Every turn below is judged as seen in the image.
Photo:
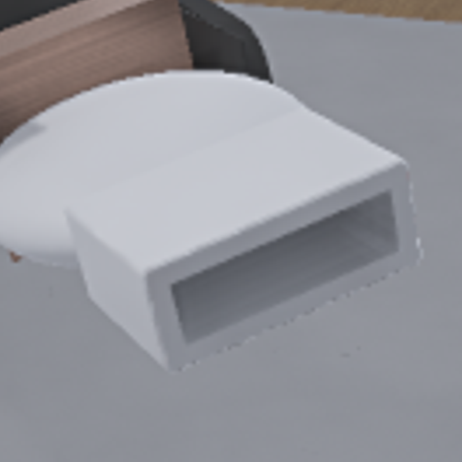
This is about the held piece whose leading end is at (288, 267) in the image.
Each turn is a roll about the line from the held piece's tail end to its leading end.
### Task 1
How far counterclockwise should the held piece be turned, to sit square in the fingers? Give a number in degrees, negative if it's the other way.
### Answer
-17
